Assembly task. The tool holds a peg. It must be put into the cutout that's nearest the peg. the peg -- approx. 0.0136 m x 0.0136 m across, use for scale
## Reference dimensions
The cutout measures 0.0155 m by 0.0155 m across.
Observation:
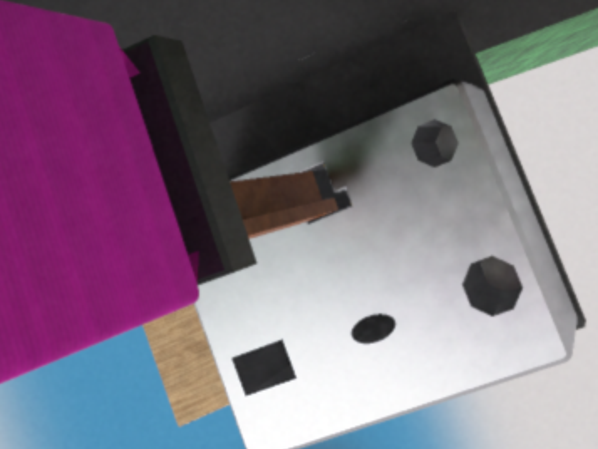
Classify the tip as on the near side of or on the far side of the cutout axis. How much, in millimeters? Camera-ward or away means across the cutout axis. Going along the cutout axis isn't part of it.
0.2 mm to the far side
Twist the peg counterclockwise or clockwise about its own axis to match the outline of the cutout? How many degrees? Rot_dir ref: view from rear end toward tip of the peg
2 degrees counterclockwise
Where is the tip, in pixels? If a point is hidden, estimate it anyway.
(311, 195)
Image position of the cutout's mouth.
(320, 191)
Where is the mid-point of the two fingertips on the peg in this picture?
(203, 223)
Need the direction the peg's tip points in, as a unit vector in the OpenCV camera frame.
[0.27, 0.00, 0.96]
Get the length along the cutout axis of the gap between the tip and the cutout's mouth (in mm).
7.4
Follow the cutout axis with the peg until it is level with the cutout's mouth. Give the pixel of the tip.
(320, 193)
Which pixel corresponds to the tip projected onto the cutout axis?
(311, 192)
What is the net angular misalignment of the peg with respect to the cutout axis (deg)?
0
